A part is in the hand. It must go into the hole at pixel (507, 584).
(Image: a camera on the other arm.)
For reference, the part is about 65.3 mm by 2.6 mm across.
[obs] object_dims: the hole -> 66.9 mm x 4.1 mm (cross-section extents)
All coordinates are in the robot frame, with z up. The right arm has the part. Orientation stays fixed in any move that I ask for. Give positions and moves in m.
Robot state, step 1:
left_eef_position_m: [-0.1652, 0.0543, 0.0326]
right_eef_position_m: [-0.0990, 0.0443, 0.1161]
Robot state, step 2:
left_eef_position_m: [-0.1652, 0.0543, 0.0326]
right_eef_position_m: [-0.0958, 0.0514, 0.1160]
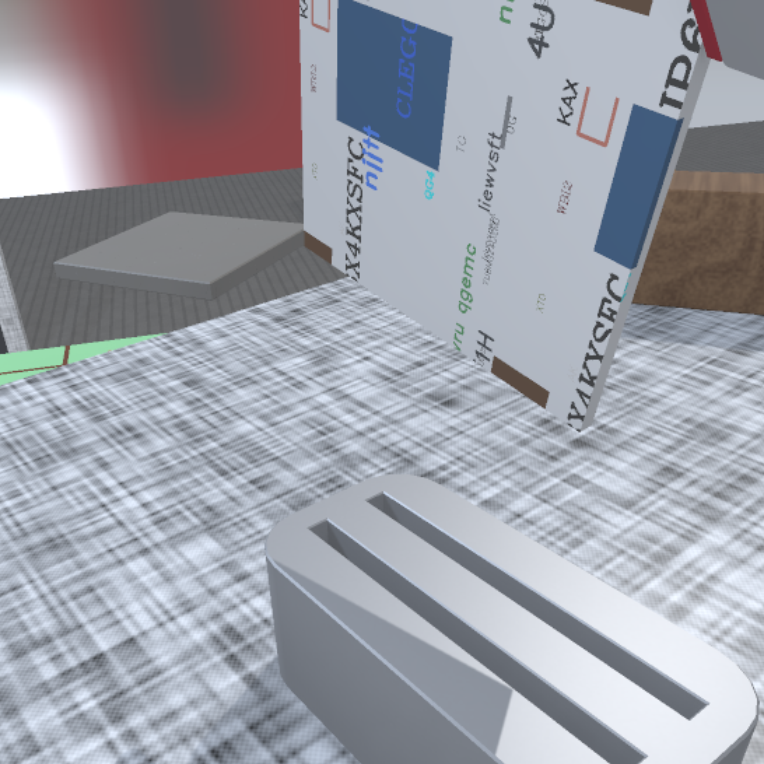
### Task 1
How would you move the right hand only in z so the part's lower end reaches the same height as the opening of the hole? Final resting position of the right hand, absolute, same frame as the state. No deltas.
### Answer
[-0.0958, 0.0514, 0.0819]
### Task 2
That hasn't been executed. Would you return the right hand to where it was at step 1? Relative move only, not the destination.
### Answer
[-0.0032, -0.0071, 0.0001]
